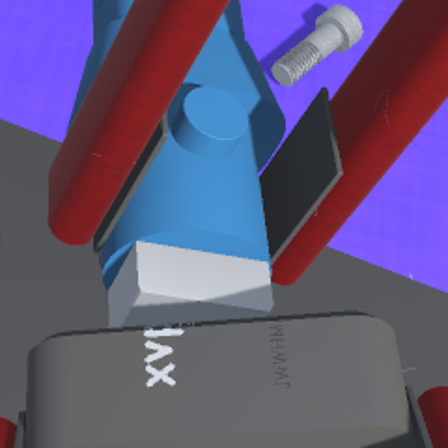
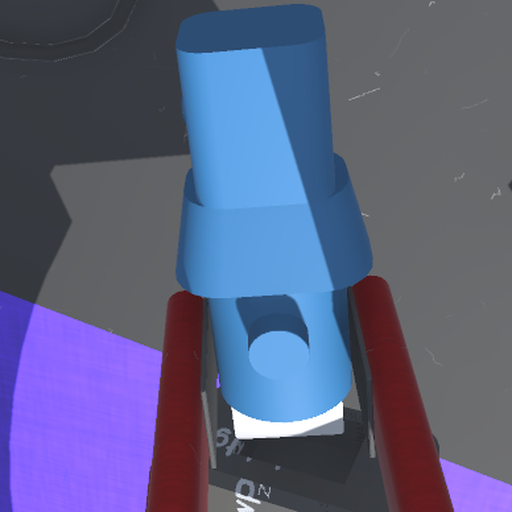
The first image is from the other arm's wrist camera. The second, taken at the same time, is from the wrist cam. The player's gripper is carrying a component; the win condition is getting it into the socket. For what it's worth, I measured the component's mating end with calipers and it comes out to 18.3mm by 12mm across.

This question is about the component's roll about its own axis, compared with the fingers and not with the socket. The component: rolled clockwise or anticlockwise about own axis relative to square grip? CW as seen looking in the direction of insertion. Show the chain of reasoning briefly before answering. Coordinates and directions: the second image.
Across its tip, its midline runs from (239, 415) to (338, 410)
Square in the fingers, that would run from (239, 416) to (338, 408)
So it's rolled about 2° clockwise
Answer: Clockwise

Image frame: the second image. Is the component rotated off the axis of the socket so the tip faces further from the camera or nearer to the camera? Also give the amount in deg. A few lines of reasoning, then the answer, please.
If it were straight, the component would be seen about 48° from end-on
It's seen about 48° from end-on
Its tail end leans 48 - 48 = 0°
Answer: 0 deg

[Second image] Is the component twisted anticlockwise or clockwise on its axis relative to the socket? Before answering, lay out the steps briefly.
Across its tip, its midline runs from (239, 415) to (338, 410)
Matched to the socket, that would run from (243, 401) to (336, 424)
So it's rolled about 23° anticlockwise
Answer: Anticlockwise
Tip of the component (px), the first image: (191, 325)
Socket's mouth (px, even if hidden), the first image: (206, 372)
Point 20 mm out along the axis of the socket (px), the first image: (196, 243)
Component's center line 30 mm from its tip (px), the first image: (176, 147)
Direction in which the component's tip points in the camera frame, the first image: [0.02, 0.77, -0.64]
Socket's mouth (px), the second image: (301, 438)
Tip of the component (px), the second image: (288, 412)
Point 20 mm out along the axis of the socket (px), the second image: (293, 348)
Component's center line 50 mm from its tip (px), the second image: (263, 158)
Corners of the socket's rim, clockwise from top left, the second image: (263, 398), (370, 425), (344, 484), (231, 452)
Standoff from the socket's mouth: 6.4 mm
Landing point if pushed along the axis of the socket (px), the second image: (291, 440)
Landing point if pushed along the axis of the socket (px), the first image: (194, 368)
